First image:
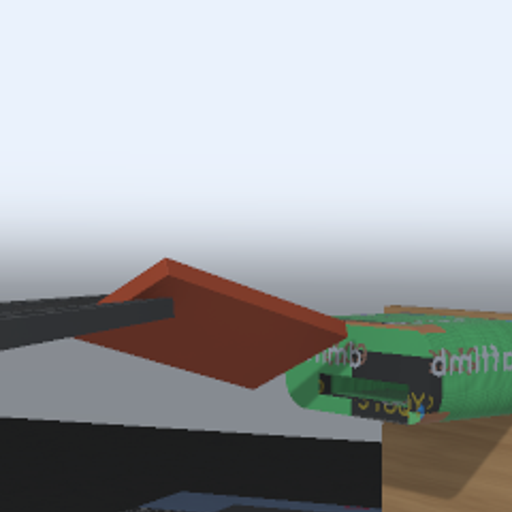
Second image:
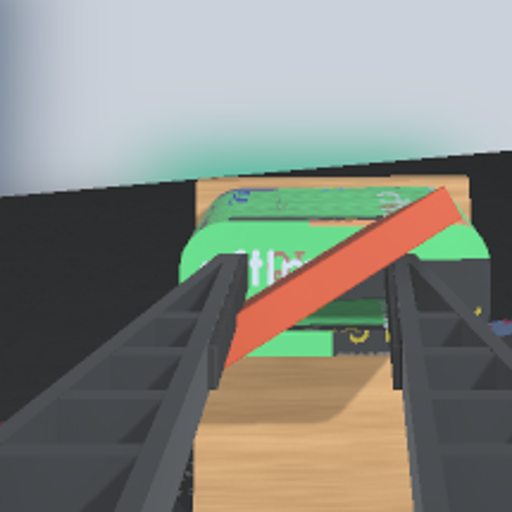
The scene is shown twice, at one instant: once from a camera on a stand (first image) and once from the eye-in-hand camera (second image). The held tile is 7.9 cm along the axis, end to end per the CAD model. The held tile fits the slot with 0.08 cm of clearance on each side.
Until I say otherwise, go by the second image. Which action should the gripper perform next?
Tilt the held tile's tail end 7° left and 16° to the far side, pivoting on its leading end. Roll it 29° clockwise, as seen from its tail end. Shift the held tile 15.3 mm right and 10.9 mm to the far side. Then guide it straight in.
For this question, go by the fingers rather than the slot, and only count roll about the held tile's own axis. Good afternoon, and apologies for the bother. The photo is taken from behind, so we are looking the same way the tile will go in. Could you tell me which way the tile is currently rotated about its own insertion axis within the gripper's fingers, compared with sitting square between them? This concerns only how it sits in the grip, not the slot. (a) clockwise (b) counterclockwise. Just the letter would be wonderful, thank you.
b
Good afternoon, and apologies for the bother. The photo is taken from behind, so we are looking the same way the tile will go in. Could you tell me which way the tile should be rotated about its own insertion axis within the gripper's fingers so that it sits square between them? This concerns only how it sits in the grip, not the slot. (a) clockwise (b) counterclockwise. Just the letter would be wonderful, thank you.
a
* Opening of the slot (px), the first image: (362, 389)
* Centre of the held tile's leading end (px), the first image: (298, 356)
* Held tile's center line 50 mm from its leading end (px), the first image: (189, 321)
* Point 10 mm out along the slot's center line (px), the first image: (338, 391)
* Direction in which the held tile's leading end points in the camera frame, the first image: [0.68, 0.20, 0.70]
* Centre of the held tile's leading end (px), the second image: (290, 287)
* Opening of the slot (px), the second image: (355, 315)
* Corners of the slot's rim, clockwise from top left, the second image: (261, 301), (448, 299), (449, 330), (261, 332)
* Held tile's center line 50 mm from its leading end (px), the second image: (315, 280)
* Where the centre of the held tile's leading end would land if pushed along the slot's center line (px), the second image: (292, 271)
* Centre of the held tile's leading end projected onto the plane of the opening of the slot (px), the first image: (333, 354)
